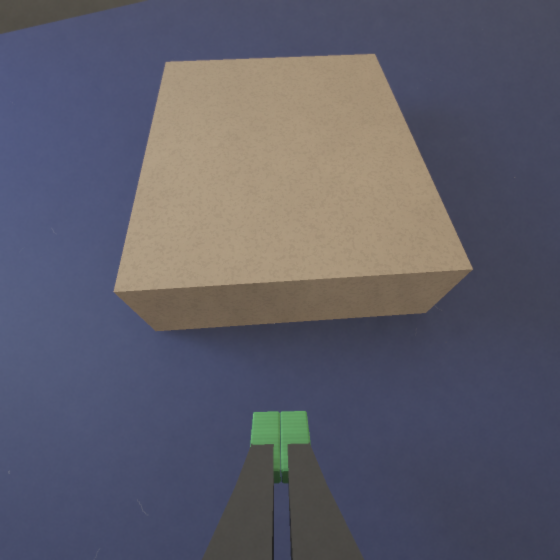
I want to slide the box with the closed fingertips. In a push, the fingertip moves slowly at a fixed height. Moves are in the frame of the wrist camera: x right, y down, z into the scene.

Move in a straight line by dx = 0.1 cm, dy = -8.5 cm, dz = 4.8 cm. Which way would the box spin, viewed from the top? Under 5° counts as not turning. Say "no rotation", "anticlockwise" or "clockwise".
no rotation
